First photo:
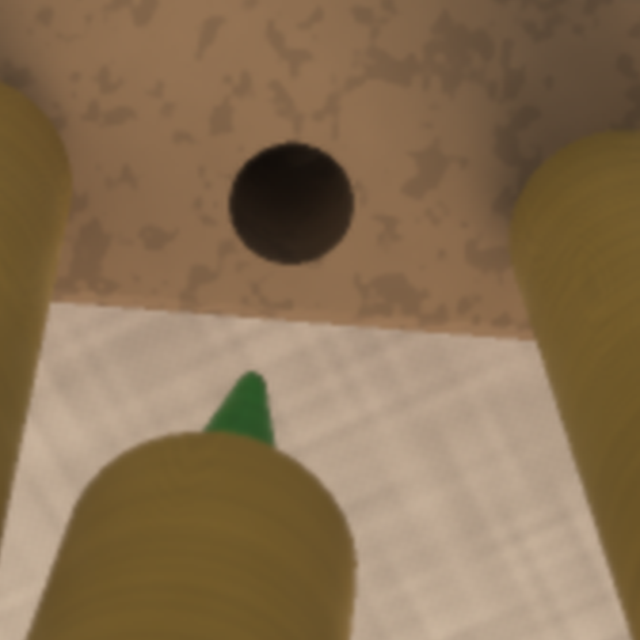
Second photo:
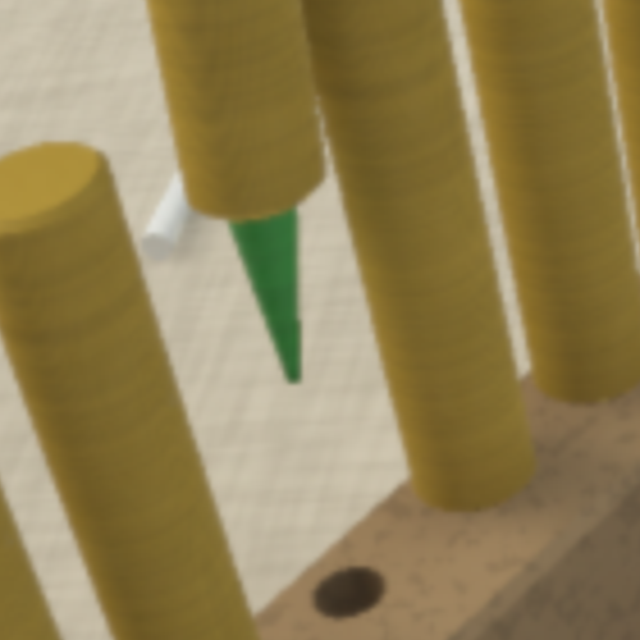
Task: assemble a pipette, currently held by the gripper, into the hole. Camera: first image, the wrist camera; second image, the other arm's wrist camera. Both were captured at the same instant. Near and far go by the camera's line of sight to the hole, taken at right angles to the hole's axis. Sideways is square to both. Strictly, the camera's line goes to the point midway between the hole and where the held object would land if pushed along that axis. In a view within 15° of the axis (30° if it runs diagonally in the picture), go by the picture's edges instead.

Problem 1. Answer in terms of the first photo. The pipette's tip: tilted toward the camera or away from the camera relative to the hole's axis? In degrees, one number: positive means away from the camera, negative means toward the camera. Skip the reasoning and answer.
0
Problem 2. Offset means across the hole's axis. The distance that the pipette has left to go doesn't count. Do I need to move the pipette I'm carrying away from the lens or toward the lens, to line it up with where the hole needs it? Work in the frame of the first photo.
I need to move it toward the lens.
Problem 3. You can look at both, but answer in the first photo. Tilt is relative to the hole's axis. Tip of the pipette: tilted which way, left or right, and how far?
5° to the right
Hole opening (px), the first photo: (291, 204)
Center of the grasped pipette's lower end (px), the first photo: (251, 384)
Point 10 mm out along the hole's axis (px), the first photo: (294, 246)
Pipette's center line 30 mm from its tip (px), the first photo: (204, 590)
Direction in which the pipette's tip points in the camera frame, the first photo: [0.09, -0.51, 0.86]
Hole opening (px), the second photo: (349, 592)
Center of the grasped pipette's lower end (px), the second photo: (294, 380)
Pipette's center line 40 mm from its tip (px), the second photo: (237, 82)
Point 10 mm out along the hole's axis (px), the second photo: (332, 532)
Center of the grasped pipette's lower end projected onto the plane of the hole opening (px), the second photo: (348, 571)
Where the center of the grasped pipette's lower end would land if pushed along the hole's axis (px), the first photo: (249, 237)
